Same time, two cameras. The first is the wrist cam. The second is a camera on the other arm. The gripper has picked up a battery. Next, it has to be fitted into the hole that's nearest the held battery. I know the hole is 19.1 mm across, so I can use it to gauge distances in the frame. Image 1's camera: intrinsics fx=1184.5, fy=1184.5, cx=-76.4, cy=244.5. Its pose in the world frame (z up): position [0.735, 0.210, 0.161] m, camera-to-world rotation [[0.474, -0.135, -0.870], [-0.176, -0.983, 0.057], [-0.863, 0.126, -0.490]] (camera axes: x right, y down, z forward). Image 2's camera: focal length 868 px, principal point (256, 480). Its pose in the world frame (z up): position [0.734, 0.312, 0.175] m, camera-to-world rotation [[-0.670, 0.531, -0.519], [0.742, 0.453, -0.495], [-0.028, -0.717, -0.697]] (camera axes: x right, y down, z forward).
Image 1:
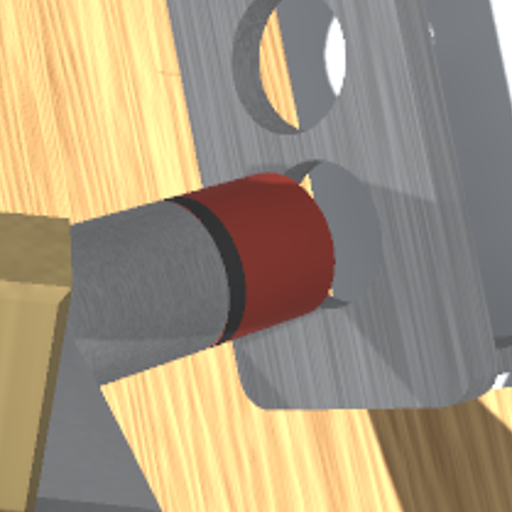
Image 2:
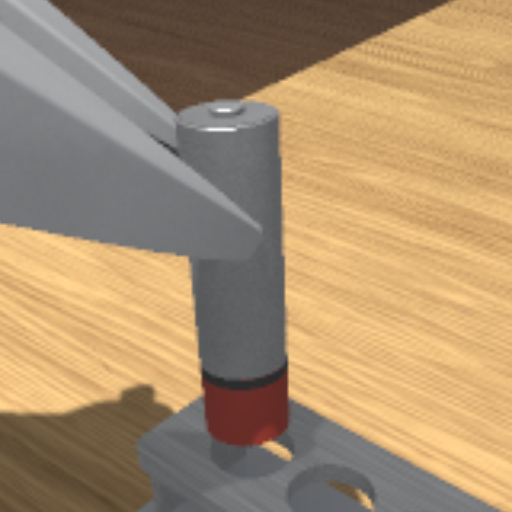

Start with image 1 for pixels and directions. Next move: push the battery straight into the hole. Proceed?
No. Tilt the battery's rear end 6° up in the image and 4° closer to the camera, pivoting on its leading end. Move the battery 0.7 mm farther from the camera. Then push it straight in.
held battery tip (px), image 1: (280, 244)
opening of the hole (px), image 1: (319, 234)
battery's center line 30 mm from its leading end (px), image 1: (81, 305)
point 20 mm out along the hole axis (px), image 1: (202, 255)
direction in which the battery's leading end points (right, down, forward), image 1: [0.87, -0.23, 0.43]
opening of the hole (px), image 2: (252, 448)
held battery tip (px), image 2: (247, 423)
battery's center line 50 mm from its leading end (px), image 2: (232, 197)
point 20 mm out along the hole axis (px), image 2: (249, 378)
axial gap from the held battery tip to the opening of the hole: 7.8 mm
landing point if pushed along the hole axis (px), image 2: (248, 449)
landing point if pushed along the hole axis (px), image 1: (324, 236)
